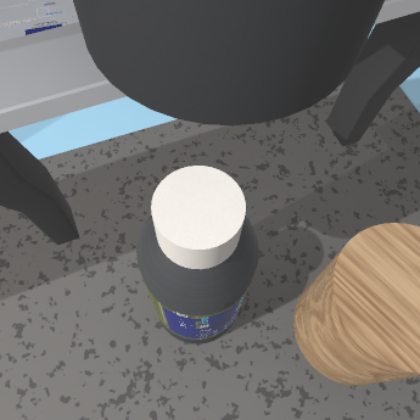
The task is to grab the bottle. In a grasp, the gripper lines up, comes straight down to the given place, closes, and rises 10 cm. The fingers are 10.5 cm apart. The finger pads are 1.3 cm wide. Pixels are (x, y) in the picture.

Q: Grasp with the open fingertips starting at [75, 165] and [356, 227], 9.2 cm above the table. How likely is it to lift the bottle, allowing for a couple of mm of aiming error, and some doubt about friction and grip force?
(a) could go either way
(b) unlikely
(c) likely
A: b
